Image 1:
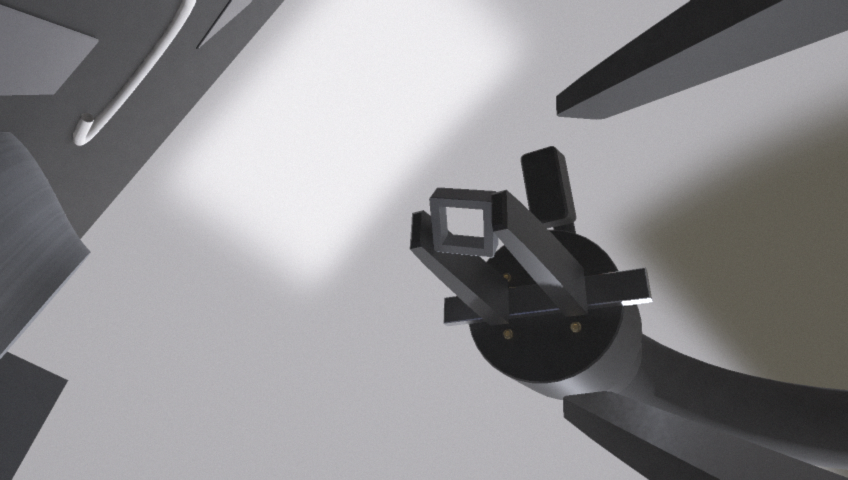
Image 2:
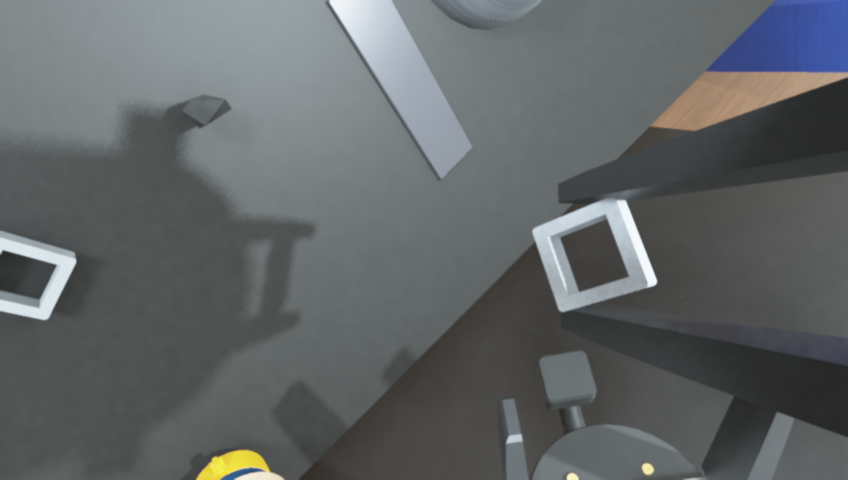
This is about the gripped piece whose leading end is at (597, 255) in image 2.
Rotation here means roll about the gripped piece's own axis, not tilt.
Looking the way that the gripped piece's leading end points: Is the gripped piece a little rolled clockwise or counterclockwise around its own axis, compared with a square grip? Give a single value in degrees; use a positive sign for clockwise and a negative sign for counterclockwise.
-19
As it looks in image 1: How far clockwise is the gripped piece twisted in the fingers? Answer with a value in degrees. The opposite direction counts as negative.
19
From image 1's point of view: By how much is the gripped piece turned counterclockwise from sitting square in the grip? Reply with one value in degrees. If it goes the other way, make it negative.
-19
